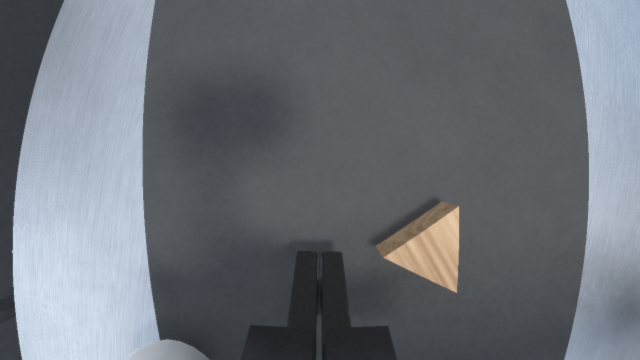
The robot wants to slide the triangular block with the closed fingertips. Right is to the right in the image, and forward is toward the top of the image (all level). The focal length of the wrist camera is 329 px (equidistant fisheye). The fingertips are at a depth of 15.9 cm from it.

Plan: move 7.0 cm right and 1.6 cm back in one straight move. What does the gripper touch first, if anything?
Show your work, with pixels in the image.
Path of the gripper's tip: [319, 268] to [450, 291]
Height above the table: 1.3 cm to 1.3 cm
After 3.0 cm, a finger hits the triangular block at [399, 263].
Answer: The triangular block
